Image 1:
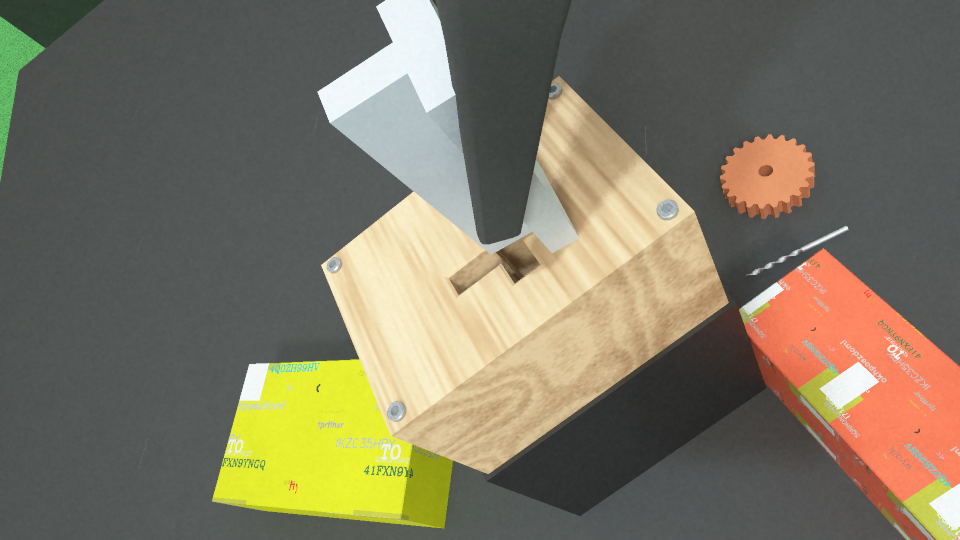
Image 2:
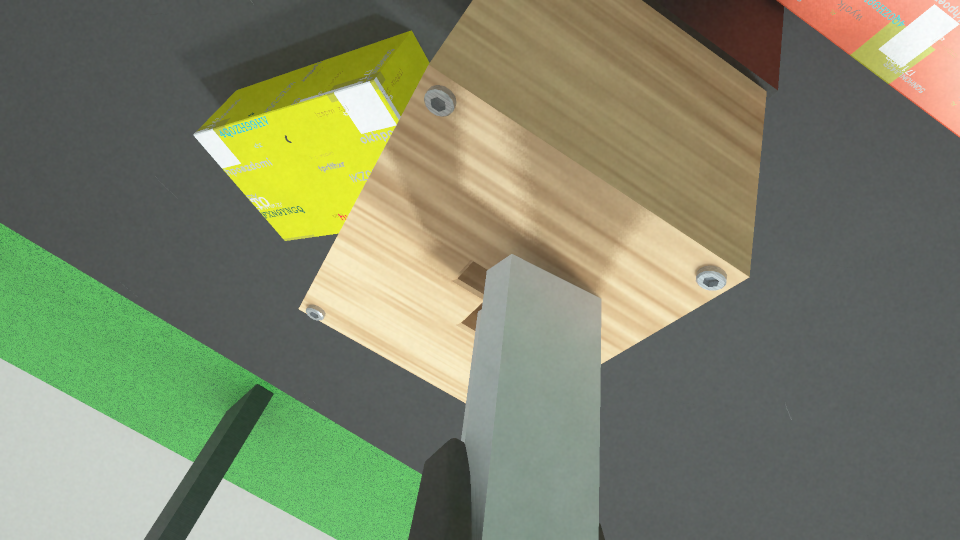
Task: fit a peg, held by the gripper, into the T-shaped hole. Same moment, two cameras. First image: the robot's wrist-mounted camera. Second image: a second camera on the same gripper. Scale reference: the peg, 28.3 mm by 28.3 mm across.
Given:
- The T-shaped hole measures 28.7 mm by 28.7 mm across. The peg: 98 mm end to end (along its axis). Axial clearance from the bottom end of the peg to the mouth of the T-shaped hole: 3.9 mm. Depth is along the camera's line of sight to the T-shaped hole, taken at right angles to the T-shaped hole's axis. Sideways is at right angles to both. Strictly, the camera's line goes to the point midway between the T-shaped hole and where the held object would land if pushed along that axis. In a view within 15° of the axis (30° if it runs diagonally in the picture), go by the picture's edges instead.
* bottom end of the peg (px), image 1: (522, 223)
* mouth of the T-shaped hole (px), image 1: (485, 260)
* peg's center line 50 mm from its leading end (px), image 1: (469, 165)
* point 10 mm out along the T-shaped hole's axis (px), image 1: (471, 247)
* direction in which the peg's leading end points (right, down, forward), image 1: [0.34, 0.24, 0.91]
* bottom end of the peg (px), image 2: (522, 298)
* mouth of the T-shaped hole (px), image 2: (493, 313)
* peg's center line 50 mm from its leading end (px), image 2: (504, 498)
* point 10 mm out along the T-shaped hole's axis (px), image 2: (482, 341)
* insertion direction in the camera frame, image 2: [0.32, -0.73, 0.60]
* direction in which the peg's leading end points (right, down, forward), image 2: [0.11, -0.83, 0.54]
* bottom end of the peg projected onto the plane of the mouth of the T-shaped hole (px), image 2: (526, 286)
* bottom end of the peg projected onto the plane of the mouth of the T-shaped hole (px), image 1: (527, 229)

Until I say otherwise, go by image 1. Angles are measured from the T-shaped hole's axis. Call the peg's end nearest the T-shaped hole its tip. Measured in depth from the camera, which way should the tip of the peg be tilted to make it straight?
Toward the camera

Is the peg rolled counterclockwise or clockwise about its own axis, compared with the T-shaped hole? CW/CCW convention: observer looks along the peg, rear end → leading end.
clockwise

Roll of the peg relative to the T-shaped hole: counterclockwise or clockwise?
clockwise

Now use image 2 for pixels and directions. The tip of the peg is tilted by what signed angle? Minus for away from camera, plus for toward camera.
+4°
